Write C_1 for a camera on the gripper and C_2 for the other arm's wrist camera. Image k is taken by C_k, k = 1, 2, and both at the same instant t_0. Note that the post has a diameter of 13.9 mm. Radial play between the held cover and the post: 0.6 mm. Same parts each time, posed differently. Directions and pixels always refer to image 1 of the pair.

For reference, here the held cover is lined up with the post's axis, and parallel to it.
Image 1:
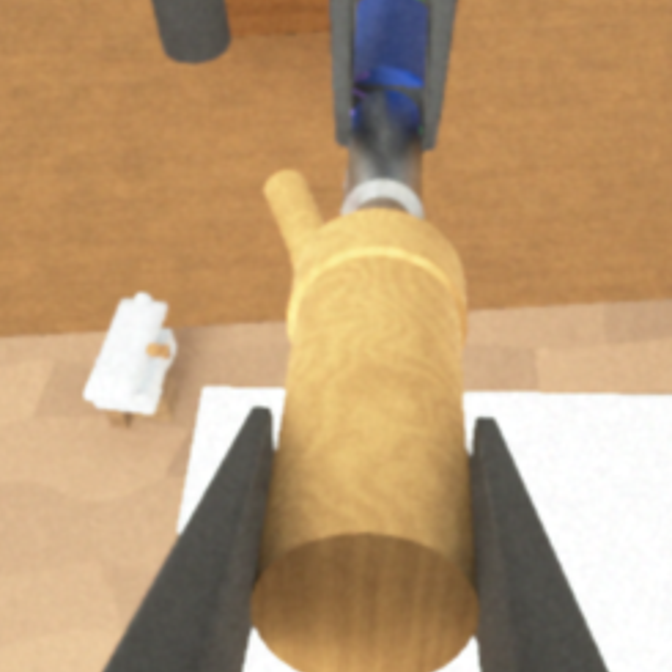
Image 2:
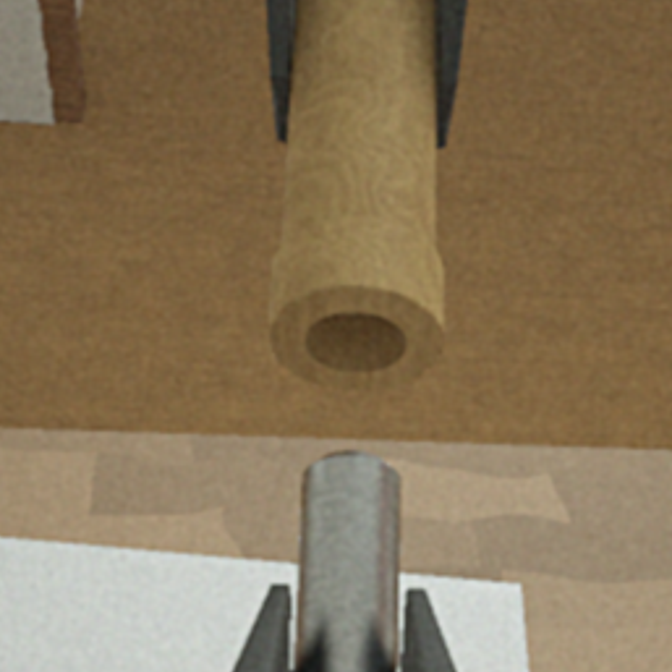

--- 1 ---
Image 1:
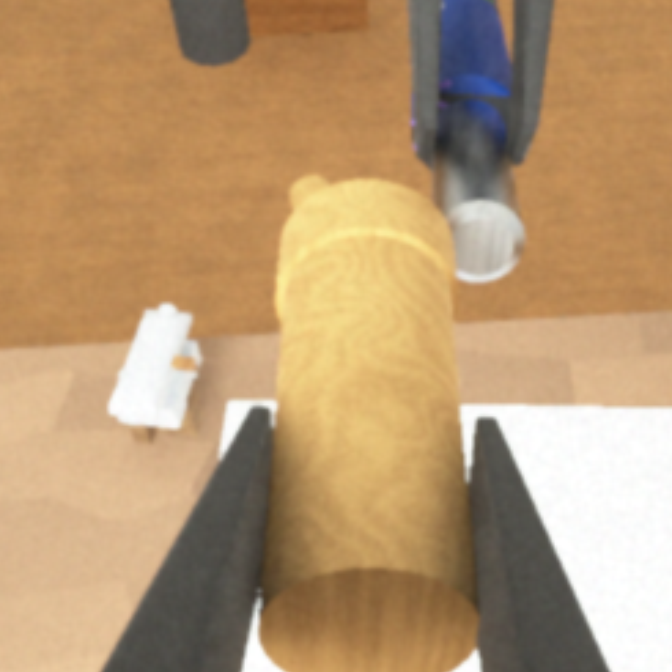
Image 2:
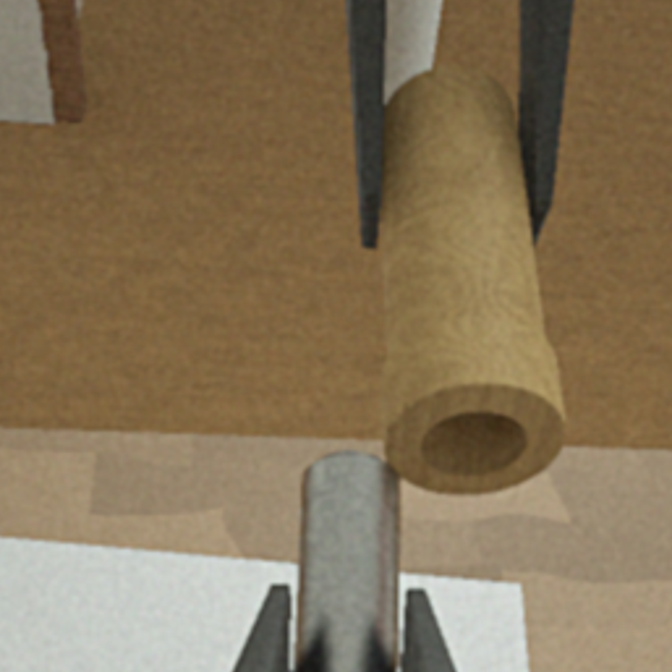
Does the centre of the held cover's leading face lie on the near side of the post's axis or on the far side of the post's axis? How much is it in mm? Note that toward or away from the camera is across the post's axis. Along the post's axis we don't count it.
2 mm to the near side

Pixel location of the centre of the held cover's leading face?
(367, 253)

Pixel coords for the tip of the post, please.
(480, 248)

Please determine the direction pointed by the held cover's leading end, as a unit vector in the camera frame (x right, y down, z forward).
[-0.03, -0.71, 0.71]

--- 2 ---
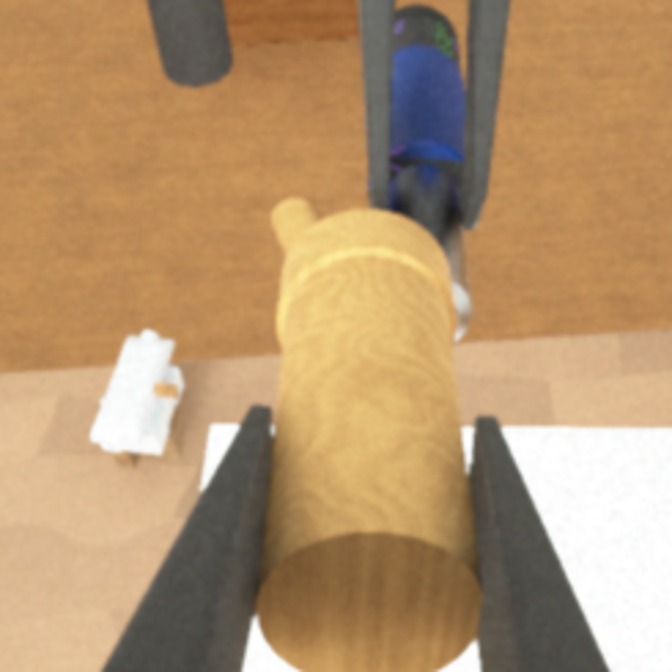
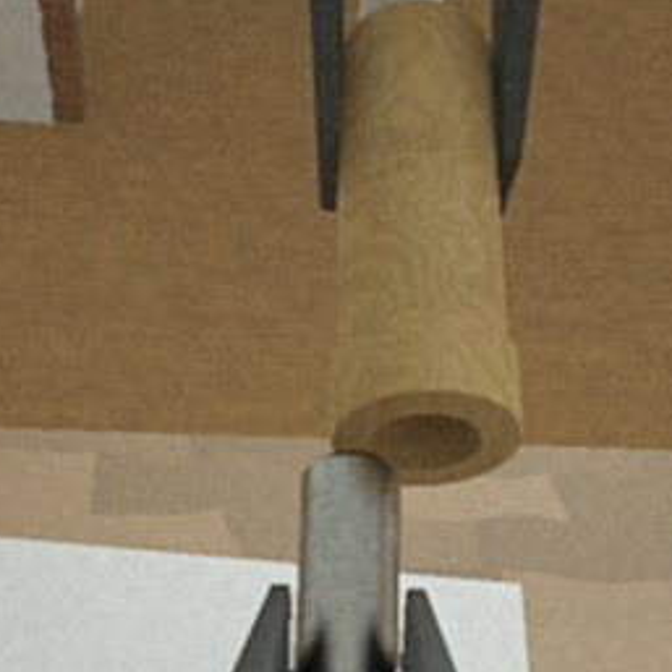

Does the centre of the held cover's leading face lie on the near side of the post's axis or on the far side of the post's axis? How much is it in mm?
7 mm to the near side

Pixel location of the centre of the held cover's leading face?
(366, 285)

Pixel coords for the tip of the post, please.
(428, 320)

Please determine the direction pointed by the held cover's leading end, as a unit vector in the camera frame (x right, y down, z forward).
[-0.03, -0.60, 0.80]
